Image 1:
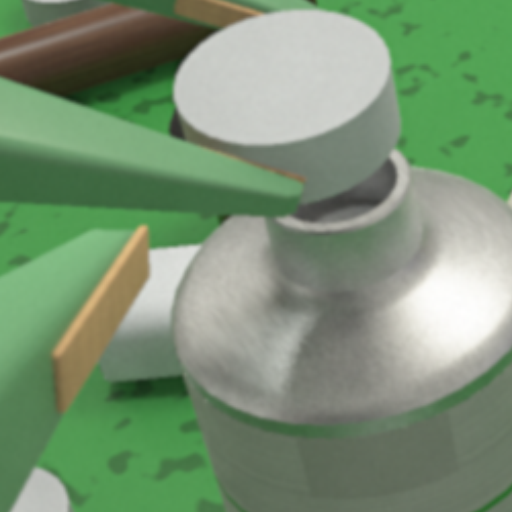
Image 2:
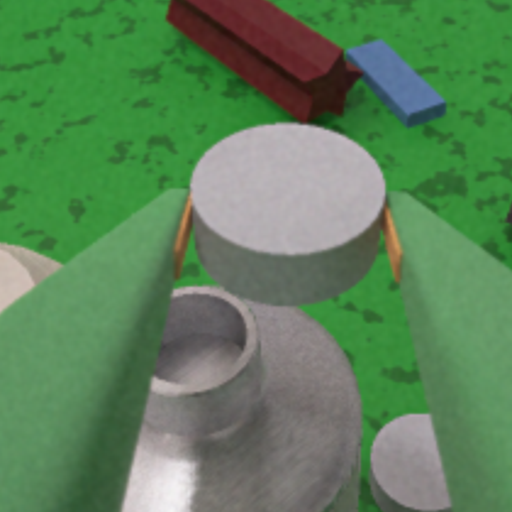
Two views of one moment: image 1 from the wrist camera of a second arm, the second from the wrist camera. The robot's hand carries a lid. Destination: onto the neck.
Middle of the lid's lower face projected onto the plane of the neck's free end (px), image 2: (290, 326)
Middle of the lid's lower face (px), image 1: (296, 136)
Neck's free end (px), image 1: (335, 182)
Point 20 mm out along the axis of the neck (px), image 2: (179, 256)
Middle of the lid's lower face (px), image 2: (287, 236)
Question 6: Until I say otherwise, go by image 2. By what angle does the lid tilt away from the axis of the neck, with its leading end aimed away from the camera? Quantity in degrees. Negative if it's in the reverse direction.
-1
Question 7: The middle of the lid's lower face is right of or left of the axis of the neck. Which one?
Right
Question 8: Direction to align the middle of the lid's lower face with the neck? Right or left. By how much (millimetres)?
Left, 17.1 mm
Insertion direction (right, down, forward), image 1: [0.07, 0.78, 0.62]
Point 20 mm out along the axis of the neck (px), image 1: (312, 77)
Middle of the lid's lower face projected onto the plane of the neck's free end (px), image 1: (324, 257)
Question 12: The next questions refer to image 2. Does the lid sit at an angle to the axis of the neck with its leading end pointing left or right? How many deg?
Left, 2°
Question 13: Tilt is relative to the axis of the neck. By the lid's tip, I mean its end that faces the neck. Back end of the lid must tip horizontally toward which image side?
Left
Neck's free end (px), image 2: (191, 336)
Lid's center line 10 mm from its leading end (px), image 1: (283, 80)
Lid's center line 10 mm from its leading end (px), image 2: (288, 188)
